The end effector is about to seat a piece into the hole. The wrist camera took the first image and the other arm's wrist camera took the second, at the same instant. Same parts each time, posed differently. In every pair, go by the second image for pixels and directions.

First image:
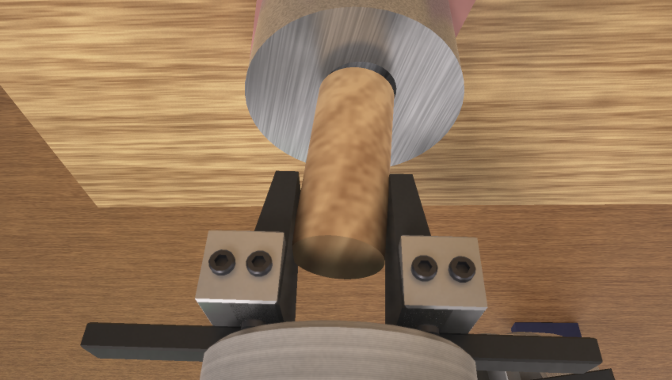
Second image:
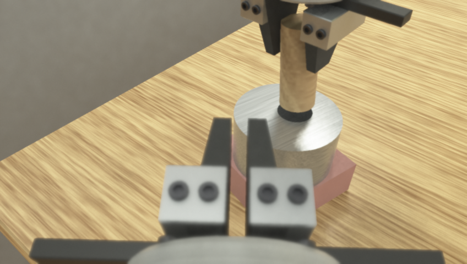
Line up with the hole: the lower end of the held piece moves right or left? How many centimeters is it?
0.04 cm left
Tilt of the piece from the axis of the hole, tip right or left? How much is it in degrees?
5° right
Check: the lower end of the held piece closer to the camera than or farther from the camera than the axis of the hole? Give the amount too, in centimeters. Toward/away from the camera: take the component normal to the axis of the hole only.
0.31 cm farther

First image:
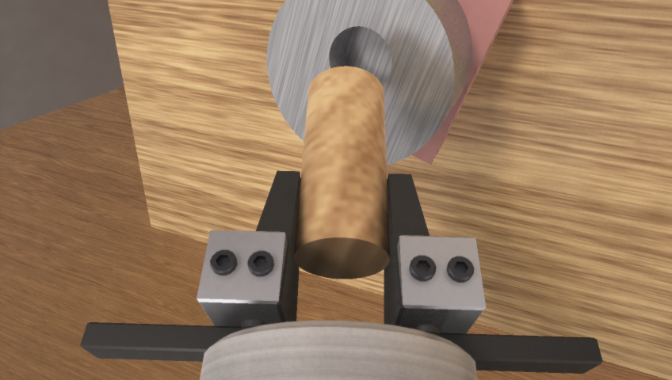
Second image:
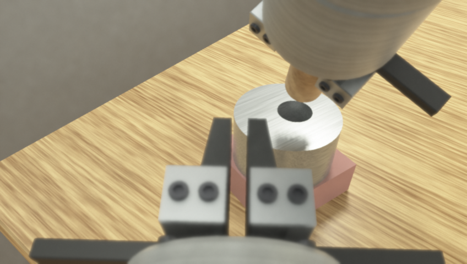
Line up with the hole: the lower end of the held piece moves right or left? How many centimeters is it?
0.31 cm left
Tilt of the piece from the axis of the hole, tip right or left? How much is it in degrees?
5° left
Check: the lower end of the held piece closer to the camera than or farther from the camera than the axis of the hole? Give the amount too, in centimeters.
0.65 cm closer

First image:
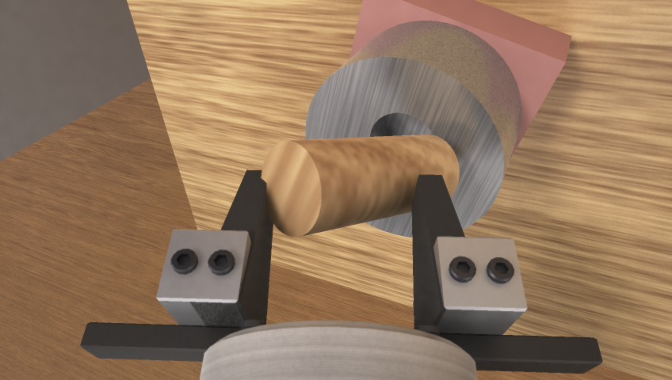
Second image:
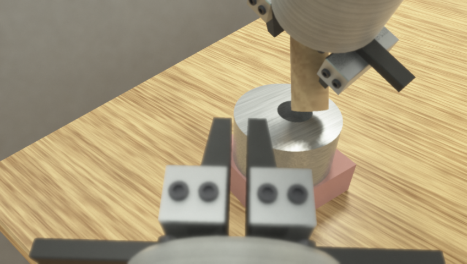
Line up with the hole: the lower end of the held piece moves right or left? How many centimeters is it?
0.98 cm left
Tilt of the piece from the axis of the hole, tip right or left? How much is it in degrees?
11° right
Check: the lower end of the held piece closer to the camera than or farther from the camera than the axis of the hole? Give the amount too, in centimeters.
0.77 cm closer
